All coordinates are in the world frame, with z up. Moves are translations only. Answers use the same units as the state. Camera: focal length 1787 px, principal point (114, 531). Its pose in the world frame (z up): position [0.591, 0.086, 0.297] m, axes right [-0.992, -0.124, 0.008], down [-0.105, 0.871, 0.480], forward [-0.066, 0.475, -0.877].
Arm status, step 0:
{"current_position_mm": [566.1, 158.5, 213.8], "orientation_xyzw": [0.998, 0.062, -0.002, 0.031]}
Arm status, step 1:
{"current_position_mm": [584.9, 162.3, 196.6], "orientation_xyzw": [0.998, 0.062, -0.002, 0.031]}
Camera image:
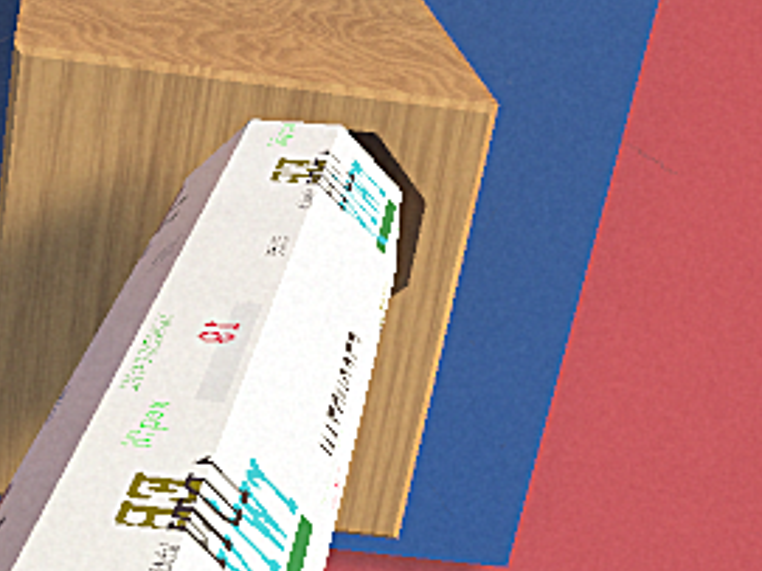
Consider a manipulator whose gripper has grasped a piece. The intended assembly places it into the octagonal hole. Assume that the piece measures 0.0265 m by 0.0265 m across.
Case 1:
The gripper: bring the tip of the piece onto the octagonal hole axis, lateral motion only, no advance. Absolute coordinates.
[580.5, 165.8, 196.6]

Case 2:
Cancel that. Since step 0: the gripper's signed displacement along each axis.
[18.8, 3.8, -17.2]
